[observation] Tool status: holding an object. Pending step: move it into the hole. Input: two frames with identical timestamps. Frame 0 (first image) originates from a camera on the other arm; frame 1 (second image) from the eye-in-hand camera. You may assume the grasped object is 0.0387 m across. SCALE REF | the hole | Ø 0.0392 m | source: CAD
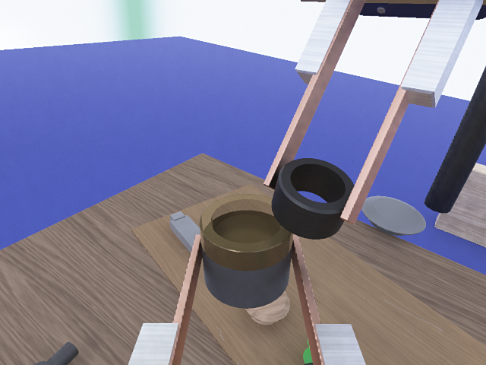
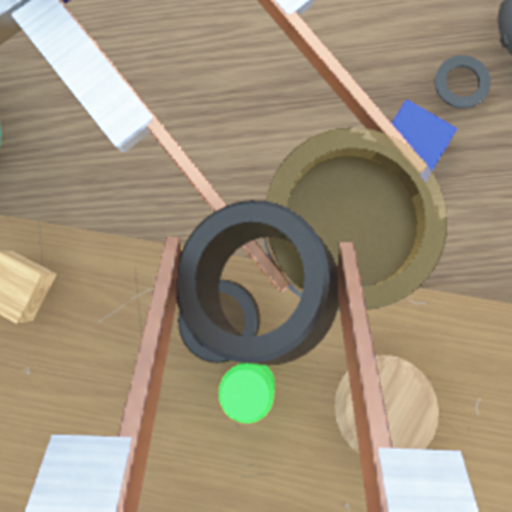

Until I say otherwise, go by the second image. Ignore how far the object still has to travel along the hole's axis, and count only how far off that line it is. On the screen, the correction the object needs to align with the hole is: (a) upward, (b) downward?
(a) upward
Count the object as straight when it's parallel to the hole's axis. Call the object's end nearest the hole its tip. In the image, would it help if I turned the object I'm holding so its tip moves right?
No
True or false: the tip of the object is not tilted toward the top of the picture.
True
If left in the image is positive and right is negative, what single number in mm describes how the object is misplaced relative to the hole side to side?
+25.1 mm
